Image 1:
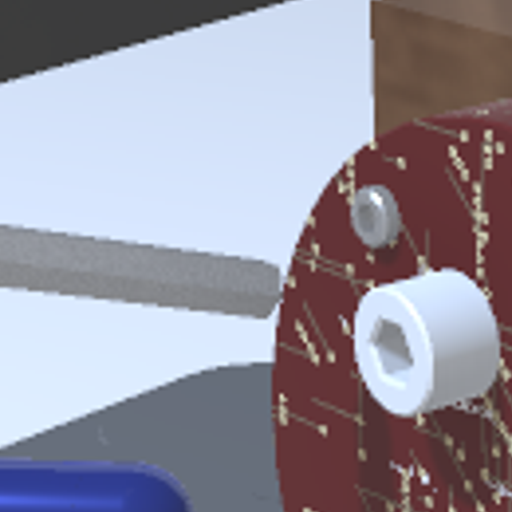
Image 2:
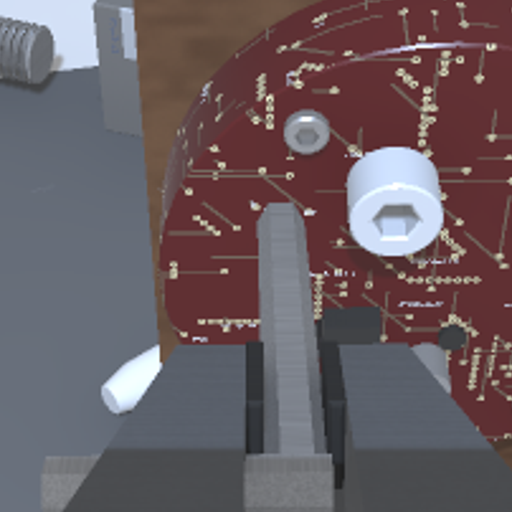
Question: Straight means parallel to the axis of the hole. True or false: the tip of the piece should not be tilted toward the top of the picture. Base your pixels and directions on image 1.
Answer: False

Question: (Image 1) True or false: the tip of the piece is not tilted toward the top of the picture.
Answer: True

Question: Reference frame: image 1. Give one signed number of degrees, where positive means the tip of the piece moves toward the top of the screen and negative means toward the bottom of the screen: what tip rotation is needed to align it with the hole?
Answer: 17

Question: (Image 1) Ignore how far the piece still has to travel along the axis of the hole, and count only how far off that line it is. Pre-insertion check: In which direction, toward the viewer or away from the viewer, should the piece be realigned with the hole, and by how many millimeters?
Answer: Toward the viewer, 14.3 mm

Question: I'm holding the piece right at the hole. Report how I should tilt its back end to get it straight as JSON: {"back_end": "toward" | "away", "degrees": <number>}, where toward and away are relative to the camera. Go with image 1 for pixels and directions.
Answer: {"back_end": "away", "degrees": 8}

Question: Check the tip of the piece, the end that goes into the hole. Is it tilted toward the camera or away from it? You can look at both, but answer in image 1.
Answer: Away from it

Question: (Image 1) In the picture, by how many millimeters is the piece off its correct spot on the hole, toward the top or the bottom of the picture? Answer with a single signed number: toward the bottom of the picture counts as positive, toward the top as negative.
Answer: -9.7 mm
